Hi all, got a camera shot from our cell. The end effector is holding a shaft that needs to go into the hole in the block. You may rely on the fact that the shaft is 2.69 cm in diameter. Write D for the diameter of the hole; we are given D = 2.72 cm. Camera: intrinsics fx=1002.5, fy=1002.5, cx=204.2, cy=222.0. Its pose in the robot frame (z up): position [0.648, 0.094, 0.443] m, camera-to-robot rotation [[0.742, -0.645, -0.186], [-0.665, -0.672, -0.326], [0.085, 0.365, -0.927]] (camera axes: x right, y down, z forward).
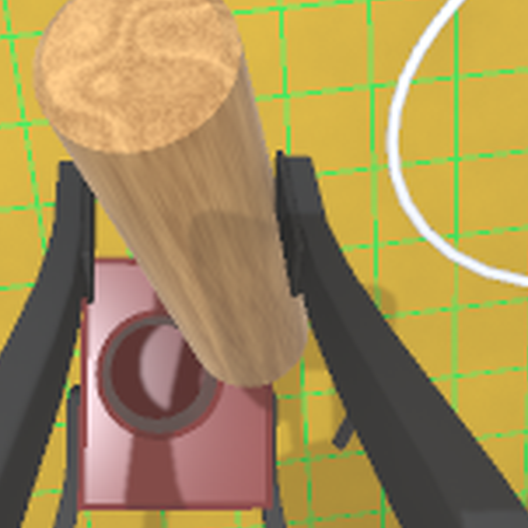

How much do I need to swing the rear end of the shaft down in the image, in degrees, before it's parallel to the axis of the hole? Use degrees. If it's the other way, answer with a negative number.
+16
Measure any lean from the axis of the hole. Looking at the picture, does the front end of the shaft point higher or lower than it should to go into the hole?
lower
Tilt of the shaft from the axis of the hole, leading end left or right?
right
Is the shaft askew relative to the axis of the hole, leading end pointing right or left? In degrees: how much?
right, 13°
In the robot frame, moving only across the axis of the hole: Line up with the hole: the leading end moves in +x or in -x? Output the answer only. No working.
-x
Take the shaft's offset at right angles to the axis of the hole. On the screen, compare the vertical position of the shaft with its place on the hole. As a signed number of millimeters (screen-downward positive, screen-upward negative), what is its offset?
-10 mm
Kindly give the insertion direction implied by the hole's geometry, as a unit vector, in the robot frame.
[-0.31, -0.37, -0.87]
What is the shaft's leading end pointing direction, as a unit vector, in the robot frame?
[-0.30, -0.67, -0.68]
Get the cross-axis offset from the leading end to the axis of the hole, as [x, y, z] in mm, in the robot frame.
[-20.8, 8.1, 4.0]
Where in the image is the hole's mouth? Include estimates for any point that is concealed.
(160, 374)
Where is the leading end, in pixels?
(250, 331)
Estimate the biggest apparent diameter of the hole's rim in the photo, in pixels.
117 px
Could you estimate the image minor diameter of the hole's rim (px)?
115 px
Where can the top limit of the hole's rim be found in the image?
(160, 316)
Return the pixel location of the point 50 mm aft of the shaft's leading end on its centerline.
(216, 251)
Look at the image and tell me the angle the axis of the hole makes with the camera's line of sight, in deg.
1°
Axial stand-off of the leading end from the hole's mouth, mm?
Can't tell exactly from nearly end-on: probably 1 to 25 mm. A side view would settle it.
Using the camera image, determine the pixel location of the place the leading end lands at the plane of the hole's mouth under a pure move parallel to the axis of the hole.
(247, 332)
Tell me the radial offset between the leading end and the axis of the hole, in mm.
23 mm
